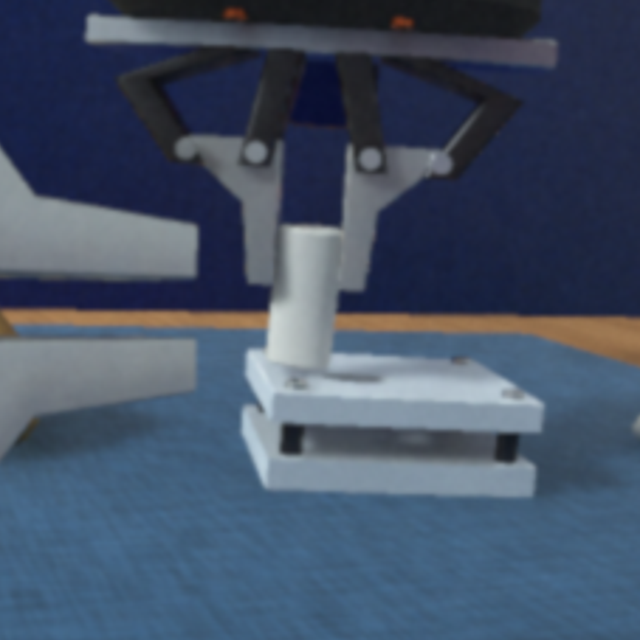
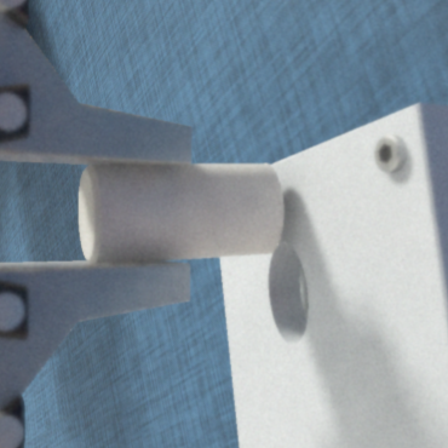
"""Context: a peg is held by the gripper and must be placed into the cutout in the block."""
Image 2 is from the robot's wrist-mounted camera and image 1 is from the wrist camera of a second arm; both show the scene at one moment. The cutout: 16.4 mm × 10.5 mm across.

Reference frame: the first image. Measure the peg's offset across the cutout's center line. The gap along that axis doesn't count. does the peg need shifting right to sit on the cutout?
yes
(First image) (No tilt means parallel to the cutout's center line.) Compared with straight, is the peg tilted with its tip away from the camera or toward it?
It's tilted with its tip away from the camera.
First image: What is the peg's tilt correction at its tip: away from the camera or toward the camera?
The tip needs 3.7° toward the camera.
